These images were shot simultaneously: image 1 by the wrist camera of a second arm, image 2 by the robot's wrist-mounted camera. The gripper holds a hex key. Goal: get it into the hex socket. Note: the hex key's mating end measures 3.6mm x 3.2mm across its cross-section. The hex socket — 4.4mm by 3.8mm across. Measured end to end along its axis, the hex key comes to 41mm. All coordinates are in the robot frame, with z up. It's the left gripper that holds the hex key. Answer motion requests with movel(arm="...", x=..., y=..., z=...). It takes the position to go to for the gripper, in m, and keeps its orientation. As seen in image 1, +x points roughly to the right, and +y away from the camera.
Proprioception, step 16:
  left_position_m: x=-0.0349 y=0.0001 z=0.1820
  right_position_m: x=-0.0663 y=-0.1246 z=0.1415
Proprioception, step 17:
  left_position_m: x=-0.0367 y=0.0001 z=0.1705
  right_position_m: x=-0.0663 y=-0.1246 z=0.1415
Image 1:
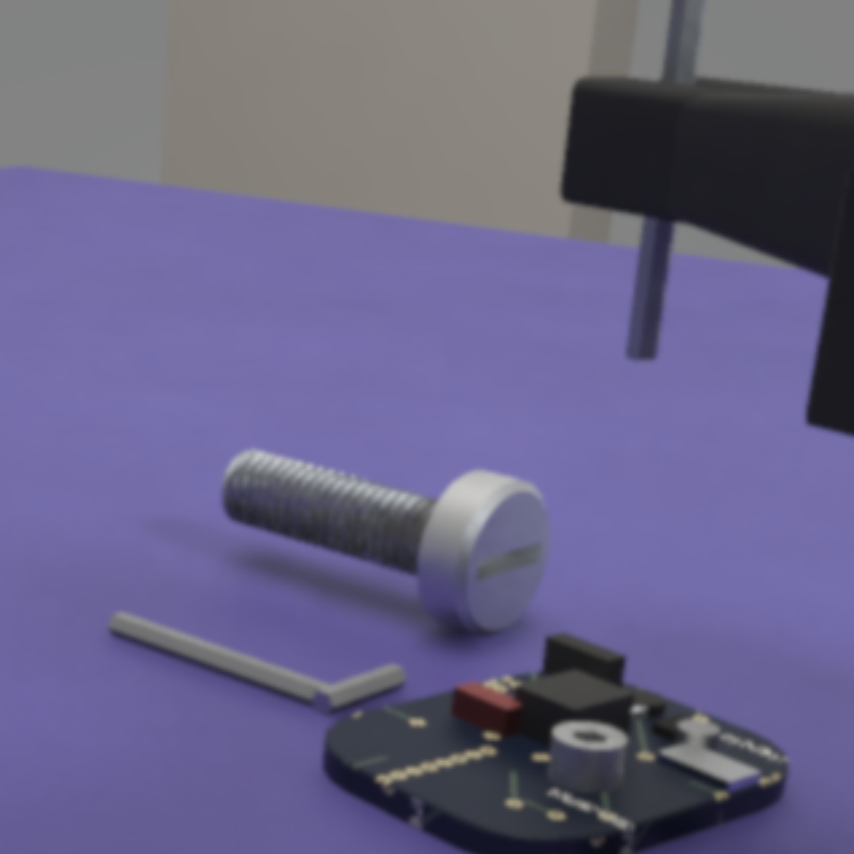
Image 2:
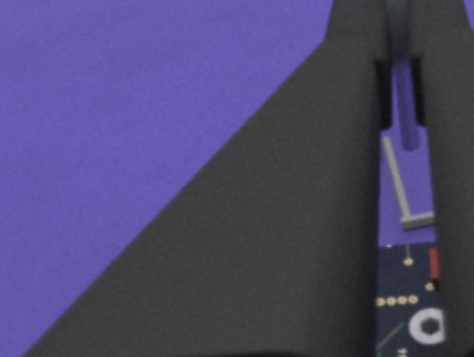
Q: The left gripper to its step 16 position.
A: movel(arm="left", x=-0.0349, y=0.0001, z=0.1820)

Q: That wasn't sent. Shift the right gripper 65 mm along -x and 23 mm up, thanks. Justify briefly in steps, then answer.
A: Now at x=-0.0663 y=-0.1246 z=0.1415
Move by x=-0.0650 y=0.0000 z=0.0230
x: -0.0663 - 0.0650 = -0.1313
y: -0.1246 + 0.0000 = -0.1246
z: 0.1415 + 0.0230 = 0.1645
Answer: movel(arm="right", x=-0.1313, y=-0.1246, z=0.1645)
